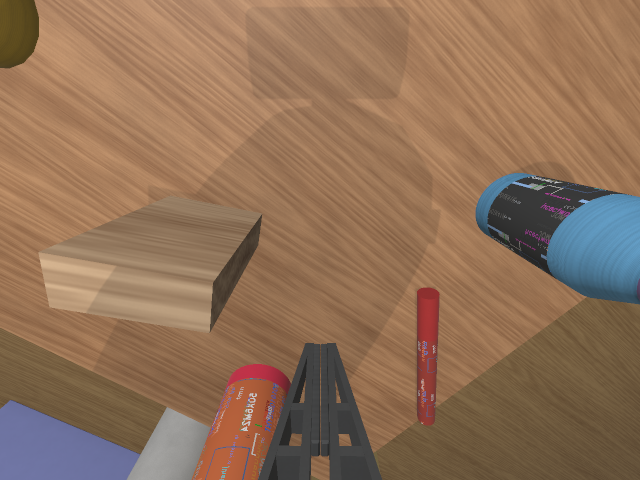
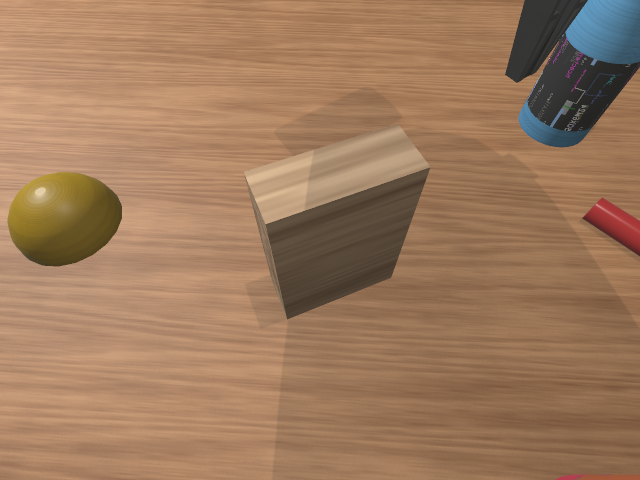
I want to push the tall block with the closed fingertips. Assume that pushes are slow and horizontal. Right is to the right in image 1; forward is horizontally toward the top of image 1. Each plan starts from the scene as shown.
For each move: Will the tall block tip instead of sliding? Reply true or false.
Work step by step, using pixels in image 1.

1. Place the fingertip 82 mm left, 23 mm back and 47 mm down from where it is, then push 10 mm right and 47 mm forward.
Center of mass: (185, 247)
Path: (171, 317) to (171, 238)
The push is 63 mm up, and the edge of the base is 13 mm past the center of mass.
Tipping takes table friction over about 0.2, and most tables have more.
Answer: true

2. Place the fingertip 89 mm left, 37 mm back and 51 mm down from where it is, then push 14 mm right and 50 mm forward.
Center of mass: (185, 247)
Path: (167, 332) to (174, 255)
The push is 59 mm up, and the edge of the base is 13 mm past the center of mass.
Tipping takes table friction over about 0.2, and most tables have more.
Answer: true

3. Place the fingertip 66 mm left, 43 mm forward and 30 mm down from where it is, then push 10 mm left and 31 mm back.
Center of mass: (185, 247)
Path: (156, 209) to (150, 277)
The push is 80 mm up, and the edge of the base is 13 mm past the center of mass.
Tipping takes table friction over about 0.2, and most tables have more.
Answer: true
